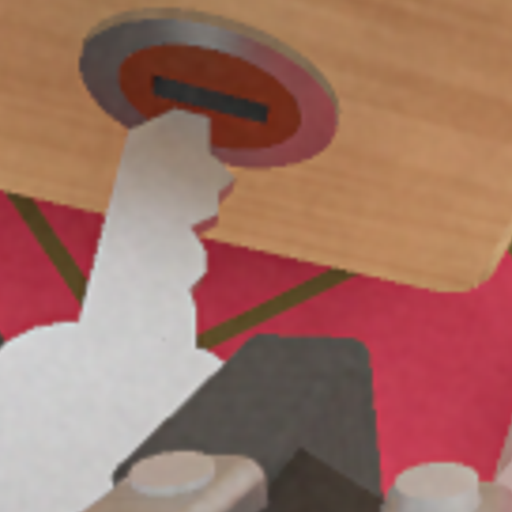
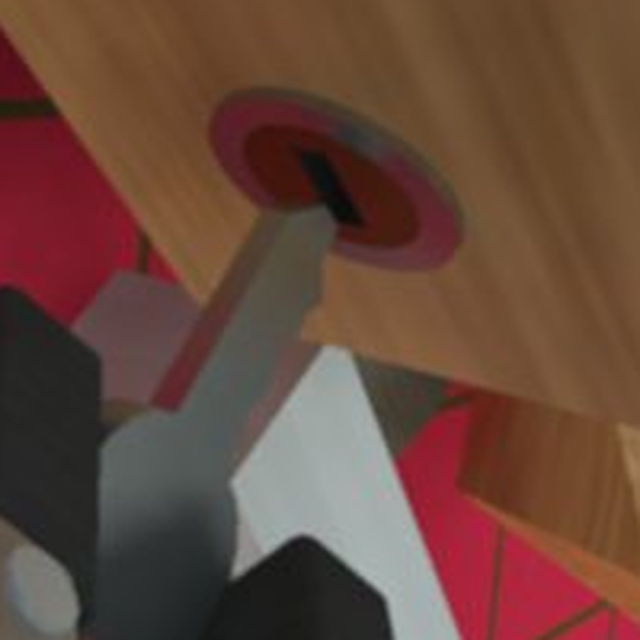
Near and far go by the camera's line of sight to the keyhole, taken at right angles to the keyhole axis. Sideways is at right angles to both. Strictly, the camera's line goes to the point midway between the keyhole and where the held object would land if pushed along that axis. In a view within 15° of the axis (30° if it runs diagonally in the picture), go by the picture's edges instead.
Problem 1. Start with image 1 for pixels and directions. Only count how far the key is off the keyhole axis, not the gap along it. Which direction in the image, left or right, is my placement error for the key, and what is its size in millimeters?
Left, 1.1 mm
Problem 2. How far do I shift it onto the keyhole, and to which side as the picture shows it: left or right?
1.1 mm to the right
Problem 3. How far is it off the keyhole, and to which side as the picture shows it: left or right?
1.1 mm to the left
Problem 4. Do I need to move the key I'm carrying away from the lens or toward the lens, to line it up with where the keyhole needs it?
I need to move it away from the lens.
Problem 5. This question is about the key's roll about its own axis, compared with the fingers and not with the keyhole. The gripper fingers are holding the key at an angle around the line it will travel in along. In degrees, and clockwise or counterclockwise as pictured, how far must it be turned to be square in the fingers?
25 degrees, counterclockwise
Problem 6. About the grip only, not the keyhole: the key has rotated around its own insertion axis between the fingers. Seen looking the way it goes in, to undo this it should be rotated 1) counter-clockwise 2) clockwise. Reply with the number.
1
